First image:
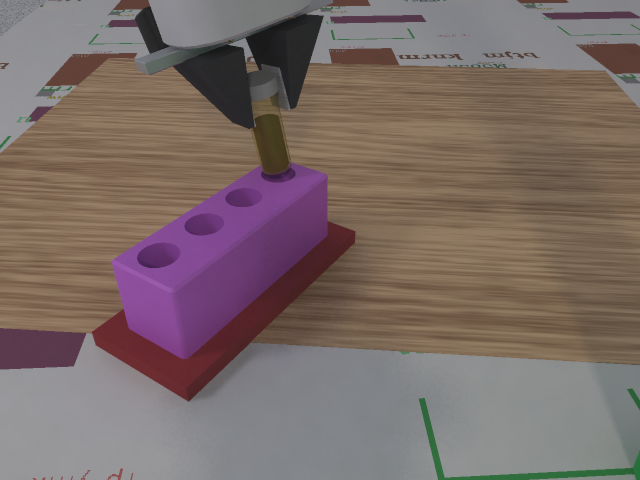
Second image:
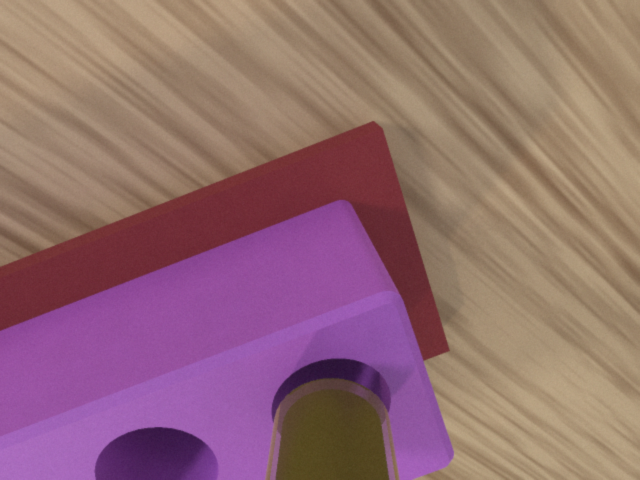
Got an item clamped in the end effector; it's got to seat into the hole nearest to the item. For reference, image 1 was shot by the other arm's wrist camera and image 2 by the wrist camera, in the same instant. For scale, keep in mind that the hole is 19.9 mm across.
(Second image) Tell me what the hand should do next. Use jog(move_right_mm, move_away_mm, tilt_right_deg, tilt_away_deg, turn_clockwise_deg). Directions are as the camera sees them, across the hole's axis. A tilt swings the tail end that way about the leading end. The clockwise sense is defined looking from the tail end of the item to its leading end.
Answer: jog(0.5, 0.8, 8, 5, 0)
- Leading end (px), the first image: (276, 167)
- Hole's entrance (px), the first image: (278, 173)
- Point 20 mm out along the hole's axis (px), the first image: (276, 142)
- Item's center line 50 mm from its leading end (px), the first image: (257, 85)
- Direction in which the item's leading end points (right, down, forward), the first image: [0.16, 0.79, 0.59]
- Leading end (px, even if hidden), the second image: (331, 422)
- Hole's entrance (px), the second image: (332, 407)
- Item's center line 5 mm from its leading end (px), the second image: (332, 446)
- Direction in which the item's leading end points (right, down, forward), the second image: [0.02, -0.35, 0.94]
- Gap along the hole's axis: 4.0 mm
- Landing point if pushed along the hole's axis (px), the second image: (328, 404)
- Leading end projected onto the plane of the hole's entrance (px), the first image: (276, 173)
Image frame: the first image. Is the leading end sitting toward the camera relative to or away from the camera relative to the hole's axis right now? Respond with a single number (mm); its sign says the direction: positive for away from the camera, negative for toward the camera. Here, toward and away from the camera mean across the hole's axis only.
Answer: +0.2
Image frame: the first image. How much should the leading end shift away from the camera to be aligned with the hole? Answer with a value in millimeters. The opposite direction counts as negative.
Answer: -0.2
